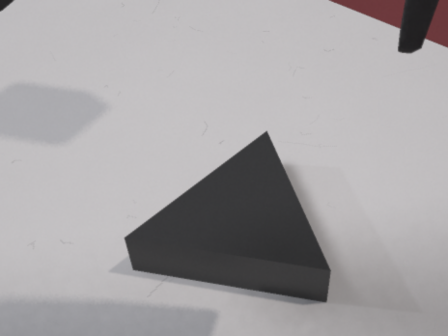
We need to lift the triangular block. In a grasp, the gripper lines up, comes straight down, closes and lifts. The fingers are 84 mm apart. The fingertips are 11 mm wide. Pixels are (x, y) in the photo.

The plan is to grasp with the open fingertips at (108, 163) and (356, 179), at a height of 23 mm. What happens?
The fingers miss it, and close on air.
